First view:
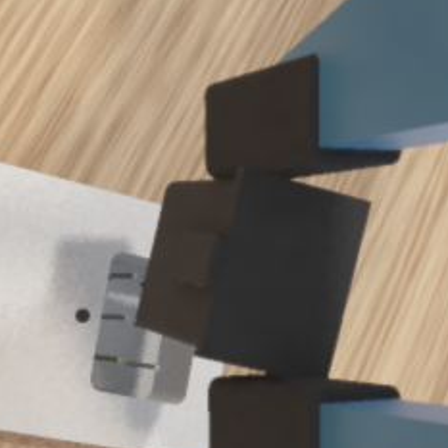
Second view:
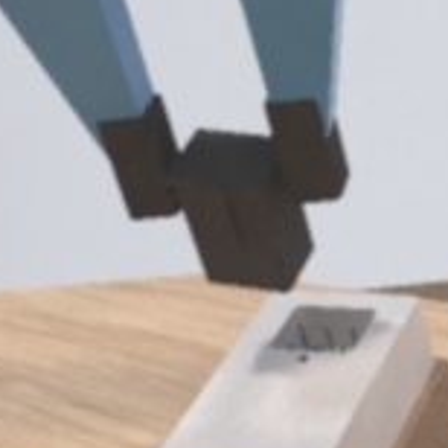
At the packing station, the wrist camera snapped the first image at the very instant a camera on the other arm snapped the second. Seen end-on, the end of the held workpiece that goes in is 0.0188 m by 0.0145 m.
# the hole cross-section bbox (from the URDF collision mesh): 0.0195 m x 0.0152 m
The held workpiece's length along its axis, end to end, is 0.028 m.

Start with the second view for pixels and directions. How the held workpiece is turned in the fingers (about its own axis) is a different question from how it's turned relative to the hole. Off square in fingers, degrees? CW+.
+14°
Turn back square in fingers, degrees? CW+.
-14°
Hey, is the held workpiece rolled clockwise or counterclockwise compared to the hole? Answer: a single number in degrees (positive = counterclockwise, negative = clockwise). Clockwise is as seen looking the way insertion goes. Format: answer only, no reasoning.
-1
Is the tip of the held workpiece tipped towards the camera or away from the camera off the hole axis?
Away
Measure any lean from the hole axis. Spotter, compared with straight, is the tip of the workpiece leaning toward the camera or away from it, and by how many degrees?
Away from the camera, 11°
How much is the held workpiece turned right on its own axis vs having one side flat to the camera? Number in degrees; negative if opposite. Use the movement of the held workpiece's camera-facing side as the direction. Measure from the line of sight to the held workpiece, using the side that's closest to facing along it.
-35
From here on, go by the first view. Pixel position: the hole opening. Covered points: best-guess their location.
x=149, y=329
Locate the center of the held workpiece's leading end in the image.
x=203, y=266
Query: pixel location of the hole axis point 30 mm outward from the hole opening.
x=258, y=337
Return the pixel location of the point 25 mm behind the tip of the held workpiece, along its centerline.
x=274, y=277
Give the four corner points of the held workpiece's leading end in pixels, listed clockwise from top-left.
x=167, y=178, x=272, y=206, x=238, y=350, x=132, y=326
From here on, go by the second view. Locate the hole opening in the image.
x=323, y=328
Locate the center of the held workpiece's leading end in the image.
x=261, y=264
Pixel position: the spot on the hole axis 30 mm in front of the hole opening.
x=289, y=208
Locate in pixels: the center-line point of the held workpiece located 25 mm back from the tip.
x=232, y=170
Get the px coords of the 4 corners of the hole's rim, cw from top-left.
x=296, y=304, x=378, y=309, x=352, y=353, x=266, y=348
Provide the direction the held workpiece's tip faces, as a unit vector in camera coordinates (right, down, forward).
[0.10, 0.74, 0.66]
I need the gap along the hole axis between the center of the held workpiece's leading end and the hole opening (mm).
17.9 mm
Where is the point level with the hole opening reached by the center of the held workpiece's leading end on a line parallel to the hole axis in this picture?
x=282, y=334
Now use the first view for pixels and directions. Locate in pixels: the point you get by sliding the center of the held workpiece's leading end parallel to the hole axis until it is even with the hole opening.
x=142, y=268
